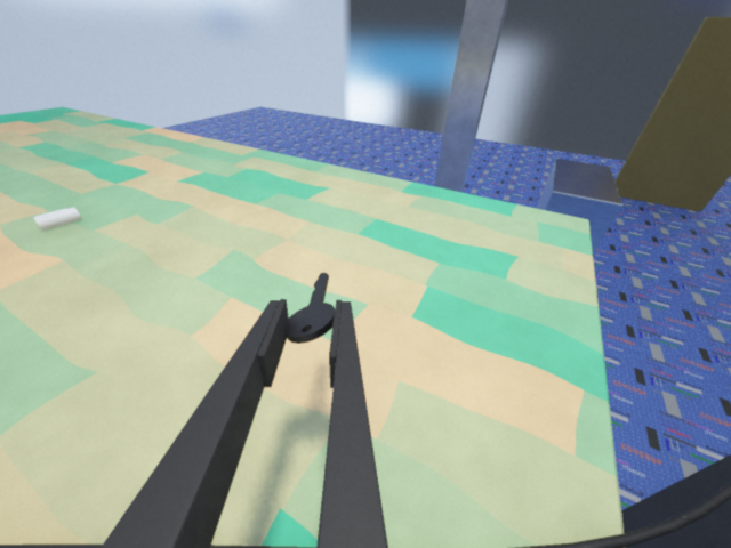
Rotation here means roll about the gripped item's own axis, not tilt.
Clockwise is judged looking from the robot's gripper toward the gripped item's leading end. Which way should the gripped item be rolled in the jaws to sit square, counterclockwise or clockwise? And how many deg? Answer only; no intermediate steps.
Clockwise, 19 deg
